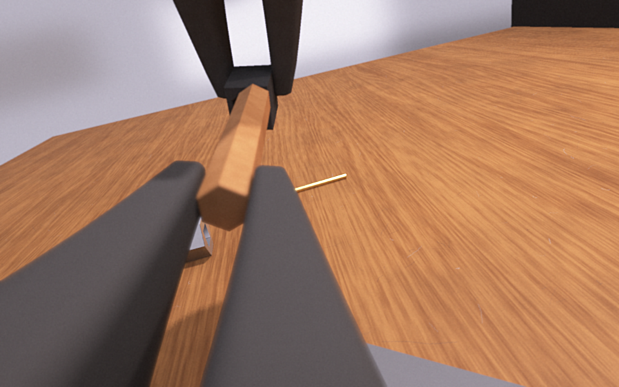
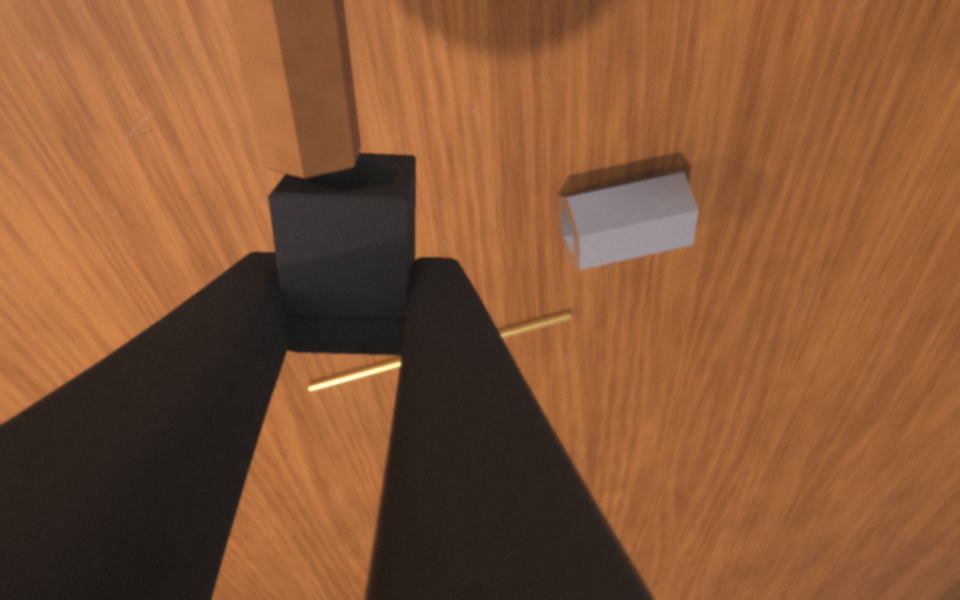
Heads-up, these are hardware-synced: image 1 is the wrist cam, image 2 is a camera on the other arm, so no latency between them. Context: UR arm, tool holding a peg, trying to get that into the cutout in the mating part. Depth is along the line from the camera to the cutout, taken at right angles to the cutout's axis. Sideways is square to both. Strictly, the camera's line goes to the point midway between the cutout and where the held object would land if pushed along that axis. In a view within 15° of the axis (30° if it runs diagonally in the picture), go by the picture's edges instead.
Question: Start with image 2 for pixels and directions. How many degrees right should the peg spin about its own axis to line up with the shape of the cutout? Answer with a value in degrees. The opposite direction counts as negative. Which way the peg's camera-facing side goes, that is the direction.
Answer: -1

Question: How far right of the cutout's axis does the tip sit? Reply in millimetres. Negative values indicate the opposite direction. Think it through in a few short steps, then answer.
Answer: Tip at (314, 159), cutout at (349, 171)
Gap along the axis ≈ 3.0 mm
Pushed straight in, it lands at (316, 182)
Its miss has a component of 33.9 px left
Scale that way ≈ 7.89 px/mm
Offset = 33.9 / 7.89 = 4.3 mm
Answer: -4.3

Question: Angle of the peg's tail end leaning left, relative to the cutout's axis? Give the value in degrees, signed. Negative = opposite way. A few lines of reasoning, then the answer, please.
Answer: Tip at (314, 159)
10 mm back along its center line: (300, 75)
If it were straight, that would be at (307, 74)
The difference has a component of 6.8 px left
At about 9.06 px/mm, that's 6.8 / 9.06 = 0.8 mm
Its tail end leans asin(0.8 / 10) = 5° that way, so its tip points right
Answer: +5

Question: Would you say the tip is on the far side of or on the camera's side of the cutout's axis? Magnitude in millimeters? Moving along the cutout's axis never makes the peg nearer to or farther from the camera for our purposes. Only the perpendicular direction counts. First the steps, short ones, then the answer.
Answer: Image 2: tip at (314, 159), cutout at (349, 171)
Image 1: tip at (255, 100), cutout at (249, 109)
Let g be the gap along the axis, d the offset away from image 2's camera, and s the offset to the right in image 2
s ≈ -4.3 mm
In image 2 it looks 1.5 mm out along the axis: 0.95 g + 0.31 d + 0.01 s = 1.5
In image 1 it looks 0.9 mm across the axis (right is positive): 0.6 d - 0.8 s = 0.9
Solving: g = 3.0 mm, d = -4.2 mm
Answer: camera's side, 4.2 mm

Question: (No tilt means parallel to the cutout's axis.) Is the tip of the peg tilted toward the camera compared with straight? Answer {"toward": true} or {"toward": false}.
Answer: {"toward": false}

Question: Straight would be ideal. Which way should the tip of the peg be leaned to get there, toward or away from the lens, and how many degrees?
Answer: Toward the lens, 5°
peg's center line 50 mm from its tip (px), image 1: (237, 161)
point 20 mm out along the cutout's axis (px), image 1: (240, 134)
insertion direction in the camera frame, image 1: [0.02, -0.61, 0.79]
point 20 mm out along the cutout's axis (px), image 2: (340, 5)
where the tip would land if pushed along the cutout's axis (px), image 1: (256, 96)

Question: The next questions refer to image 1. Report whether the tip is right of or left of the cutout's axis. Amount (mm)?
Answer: right, 0.9 mm

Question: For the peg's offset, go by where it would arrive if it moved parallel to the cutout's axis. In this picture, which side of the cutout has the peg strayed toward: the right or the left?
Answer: It has strayed toward the right.

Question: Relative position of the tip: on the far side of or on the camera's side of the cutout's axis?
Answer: camera's side
